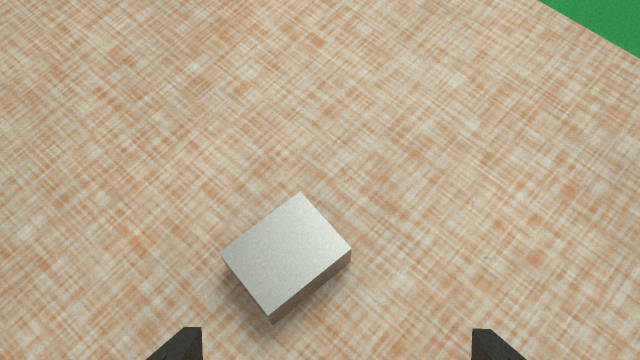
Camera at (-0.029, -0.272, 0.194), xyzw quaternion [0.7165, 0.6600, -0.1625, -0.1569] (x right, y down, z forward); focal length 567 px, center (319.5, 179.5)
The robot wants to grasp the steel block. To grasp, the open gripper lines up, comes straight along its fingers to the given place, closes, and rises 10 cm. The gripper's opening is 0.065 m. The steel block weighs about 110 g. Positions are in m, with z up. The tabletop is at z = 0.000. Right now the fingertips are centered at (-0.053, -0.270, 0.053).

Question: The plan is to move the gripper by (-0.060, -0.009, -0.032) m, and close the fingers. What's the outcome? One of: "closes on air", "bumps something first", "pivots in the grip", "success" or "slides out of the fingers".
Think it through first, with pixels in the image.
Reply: Open fingertips: (200, 185) and (391, 185)
Their height above the table: 0.020 m
Way in: clear.
Between the pads: nothing. They close 0.003 m short of it.
Answer: closes on air
